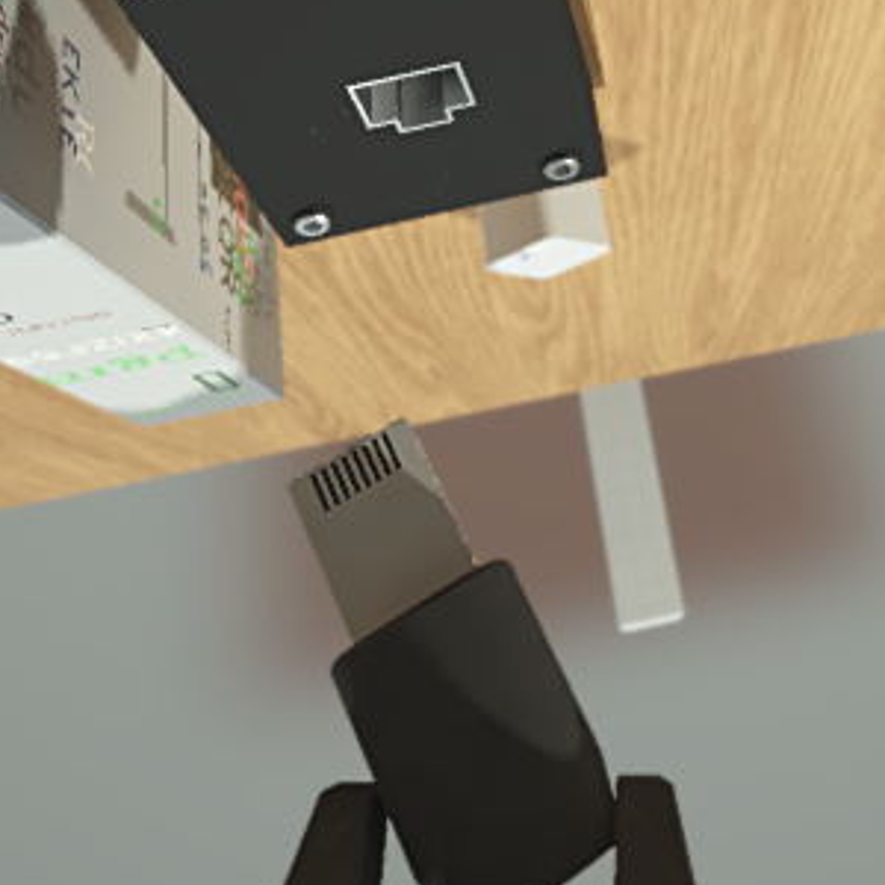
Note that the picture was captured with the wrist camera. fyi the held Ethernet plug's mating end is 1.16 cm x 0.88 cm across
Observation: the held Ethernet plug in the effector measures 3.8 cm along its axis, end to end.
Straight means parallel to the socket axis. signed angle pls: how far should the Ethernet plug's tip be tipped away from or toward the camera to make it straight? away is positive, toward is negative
+11°
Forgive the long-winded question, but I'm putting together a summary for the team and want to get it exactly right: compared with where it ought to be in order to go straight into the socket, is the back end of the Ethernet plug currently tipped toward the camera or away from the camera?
Away
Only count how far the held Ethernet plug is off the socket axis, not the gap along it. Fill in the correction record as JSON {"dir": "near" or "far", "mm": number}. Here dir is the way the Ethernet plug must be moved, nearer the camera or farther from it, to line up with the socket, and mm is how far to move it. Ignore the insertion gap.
{"dir": "far", "mm": 1.8}
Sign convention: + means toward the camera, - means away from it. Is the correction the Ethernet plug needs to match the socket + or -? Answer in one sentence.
The correction is -.
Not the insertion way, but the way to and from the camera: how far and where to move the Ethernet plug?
1.8 mm farther from the camera
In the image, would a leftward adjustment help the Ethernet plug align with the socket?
No
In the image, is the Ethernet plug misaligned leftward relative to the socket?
Yes
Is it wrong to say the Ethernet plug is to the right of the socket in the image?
Yes
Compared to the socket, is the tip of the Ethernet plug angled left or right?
Left.
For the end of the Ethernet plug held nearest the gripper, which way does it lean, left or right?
right
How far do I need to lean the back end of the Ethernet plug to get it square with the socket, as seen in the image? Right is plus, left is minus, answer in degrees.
-23°
